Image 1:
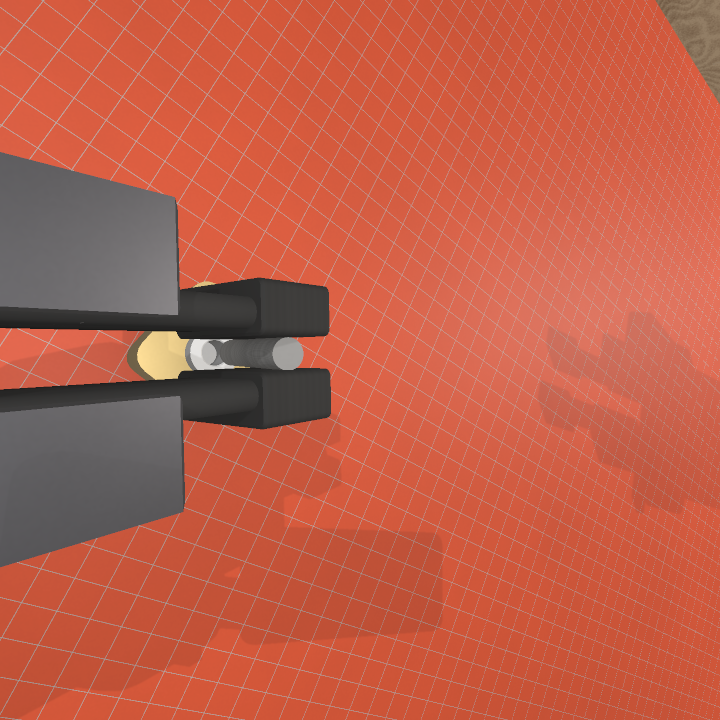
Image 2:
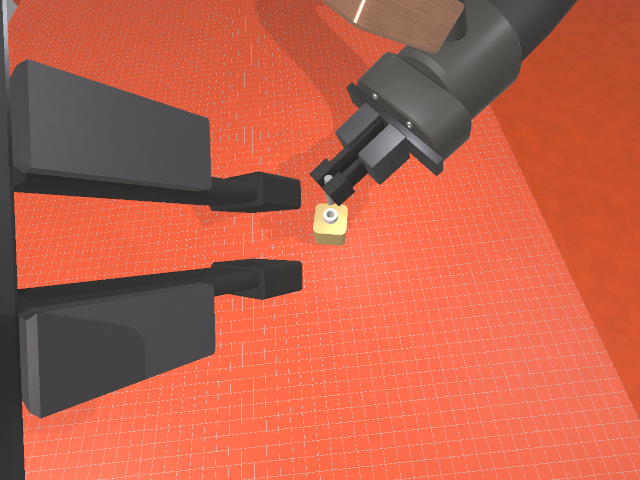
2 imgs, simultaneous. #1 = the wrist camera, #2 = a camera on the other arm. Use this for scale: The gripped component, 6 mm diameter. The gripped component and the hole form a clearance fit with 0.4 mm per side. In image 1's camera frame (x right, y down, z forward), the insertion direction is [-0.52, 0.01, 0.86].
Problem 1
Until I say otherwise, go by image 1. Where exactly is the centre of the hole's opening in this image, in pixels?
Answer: (215, 352)

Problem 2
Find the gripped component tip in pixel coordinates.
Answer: (232, 352)

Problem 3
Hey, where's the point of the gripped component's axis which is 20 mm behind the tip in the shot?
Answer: (264, 353)

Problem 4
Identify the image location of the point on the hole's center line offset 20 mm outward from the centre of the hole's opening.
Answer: (238, 350)

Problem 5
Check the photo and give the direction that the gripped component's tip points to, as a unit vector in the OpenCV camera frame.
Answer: [-0.53, -0.02, 0.85]

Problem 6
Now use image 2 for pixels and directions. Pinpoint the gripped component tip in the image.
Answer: (330, 202)

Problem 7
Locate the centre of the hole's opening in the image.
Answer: (330, 214)

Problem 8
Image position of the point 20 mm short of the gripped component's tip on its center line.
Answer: (329, 187)

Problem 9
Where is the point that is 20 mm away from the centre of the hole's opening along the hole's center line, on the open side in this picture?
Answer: (330, 201)

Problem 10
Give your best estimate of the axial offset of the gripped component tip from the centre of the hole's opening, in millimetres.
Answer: 18.1

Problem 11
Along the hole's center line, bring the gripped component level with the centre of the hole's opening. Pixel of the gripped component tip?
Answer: (330, 213)

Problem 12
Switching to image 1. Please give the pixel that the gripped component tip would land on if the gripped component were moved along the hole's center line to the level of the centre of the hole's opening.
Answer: (211, 354)

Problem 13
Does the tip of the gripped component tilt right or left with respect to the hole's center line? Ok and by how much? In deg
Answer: 1 degree left

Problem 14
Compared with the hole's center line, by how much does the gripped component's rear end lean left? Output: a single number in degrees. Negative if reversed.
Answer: -1

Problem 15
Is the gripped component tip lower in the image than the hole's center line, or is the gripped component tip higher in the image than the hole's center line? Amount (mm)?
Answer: 0.5 mm lower

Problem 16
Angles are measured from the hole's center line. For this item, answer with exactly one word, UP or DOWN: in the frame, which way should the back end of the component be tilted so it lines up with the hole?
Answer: UP

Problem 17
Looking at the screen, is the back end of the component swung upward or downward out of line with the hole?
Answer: downward
